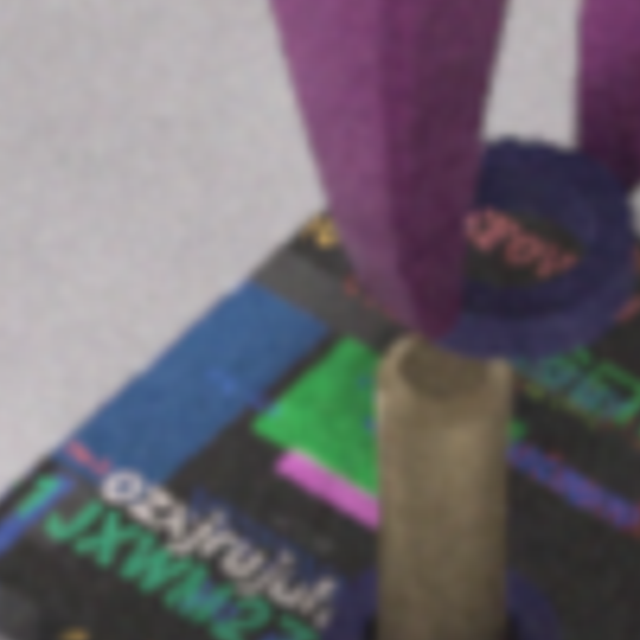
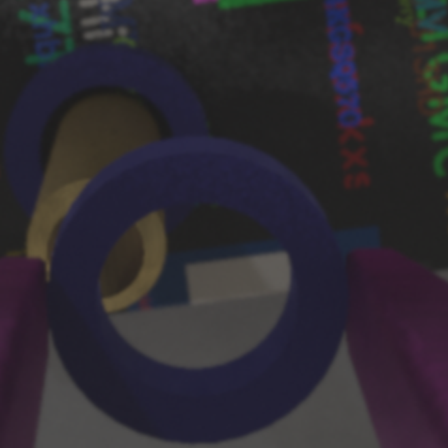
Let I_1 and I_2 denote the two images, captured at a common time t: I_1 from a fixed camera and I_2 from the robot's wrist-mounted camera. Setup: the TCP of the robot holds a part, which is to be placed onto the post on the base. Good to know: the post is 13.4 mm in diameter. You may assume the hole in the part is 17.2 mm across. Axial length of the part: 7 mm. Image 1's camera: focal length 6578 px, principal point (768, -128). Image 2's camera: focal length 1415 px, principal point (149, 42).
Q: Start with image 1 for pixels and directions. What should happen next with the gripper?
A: Shift the part 7 mm left and 6 mm towards the camera. Then slide it straight on.
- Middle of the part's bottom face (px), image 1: (509, 271)
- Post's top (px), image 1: (443, 366)
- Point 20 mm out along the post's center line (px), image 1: (444, 229)
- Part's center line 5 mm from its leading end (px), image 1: (510, 237)
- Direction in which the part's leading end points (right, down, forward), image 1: [-0.04, 0.73, 0.68]
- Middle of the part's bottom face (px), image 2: (194, 276)
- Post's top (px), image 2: (95, 252)
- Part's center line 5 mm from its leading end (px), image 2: (196, 294)
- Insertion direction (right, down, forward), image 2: [0.00, -0.14, 0.99]
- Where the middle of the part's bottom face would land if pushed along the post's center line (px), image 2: (191, 252)
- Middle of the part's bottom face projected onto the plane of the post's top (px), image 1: (508, 321)
